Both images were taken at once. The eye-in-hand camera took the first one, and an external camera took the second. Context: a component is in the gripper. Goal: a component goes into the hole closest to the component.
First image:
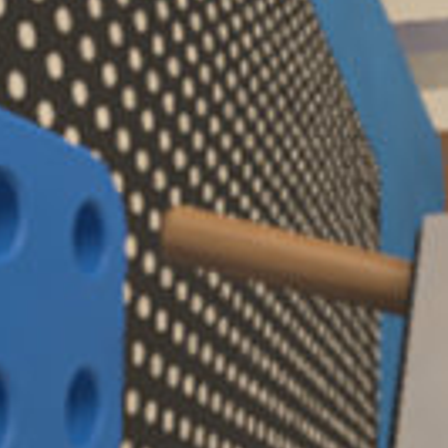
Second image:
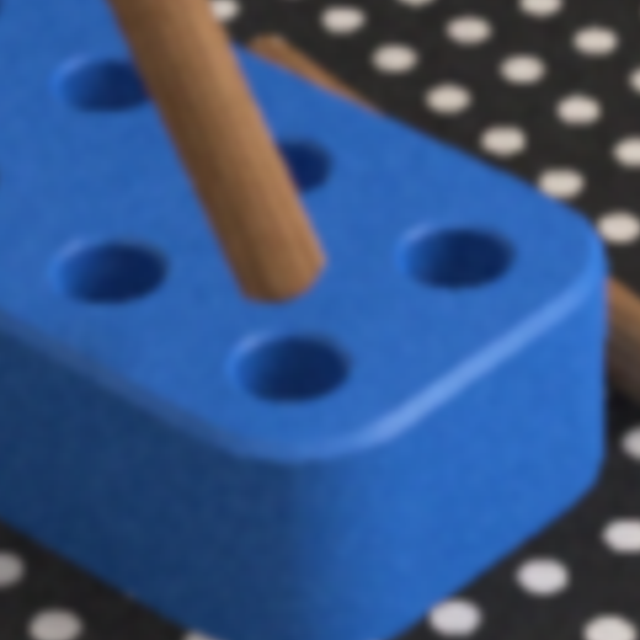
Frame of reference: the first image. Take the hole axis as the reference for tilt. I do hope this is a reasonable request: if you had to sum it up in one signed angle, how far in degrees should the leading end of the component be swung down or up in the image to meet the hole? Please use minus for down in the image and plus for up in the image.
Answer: -18.0°

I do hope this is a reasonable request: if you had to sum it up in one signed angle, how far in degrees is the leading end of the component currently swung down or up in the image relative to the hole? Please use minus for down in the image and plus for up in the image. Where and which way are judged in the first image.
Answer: +18.0°

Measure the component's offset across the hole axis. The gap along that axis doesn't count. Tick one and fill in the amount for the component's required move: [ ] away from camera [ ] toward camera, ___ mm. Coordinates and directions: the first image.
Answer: Toward camera, 0.9 mm

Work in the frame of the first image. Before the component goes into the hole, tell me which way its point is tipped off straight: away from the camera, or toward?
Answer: Toward

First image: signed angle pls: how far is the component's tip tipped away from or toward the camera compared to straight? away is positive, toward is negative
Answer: -9.6°
